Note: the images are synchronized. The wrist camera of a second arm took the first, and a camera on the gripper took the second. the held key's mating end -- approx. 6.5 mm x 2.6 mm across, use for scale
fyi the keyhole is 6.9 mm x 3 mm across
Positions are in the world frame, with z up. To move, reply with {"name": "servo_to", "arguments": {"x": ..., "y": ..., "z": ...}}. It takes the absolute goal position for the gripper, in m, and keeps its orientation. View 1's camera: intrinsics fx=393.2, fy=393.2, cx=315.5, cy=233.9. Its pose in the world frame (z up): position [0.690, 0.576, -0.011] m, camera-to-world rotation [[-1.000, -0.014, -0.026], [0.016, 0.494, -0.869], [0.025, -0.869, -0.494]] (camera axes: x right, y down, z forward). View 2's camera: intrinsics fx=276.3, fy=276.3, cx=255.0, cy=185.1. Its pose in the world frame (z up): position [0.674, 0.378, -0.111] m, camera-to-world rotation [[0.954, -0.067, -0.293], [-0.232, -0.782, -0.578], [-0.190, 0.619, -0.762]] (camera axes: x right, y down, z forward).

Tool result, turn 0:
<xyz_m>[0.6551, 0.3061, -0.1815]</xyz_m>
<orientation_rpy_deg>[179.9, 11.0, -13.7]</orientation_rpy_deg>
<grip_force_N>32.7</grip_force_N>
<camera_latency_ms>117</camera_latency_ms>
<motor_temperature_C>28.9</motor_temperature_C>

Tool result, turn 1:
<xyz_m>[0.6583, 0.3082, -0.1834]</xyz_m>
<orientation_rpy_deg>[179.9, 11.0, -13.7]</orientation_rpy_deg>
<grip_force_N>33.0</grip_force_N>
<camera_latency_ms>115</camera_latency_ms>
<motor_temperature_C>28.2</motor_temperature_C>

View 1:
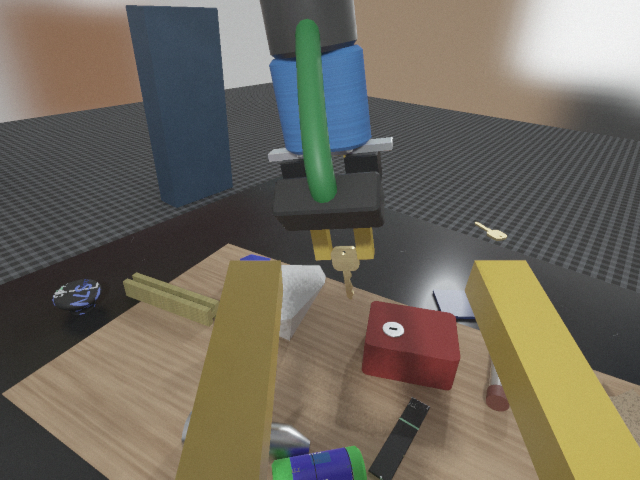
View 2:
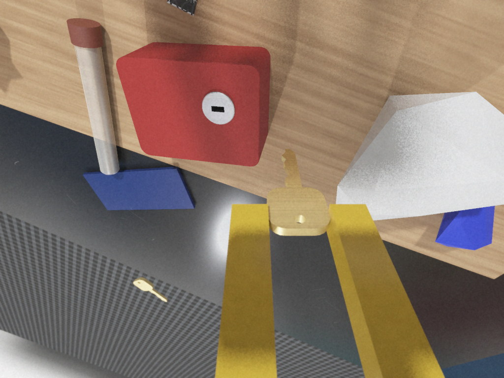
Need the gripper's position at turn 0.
[0.6551, 0.3061, -0.1815]

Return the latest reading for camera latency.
115 ms

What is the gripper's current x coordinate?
0.6583 m
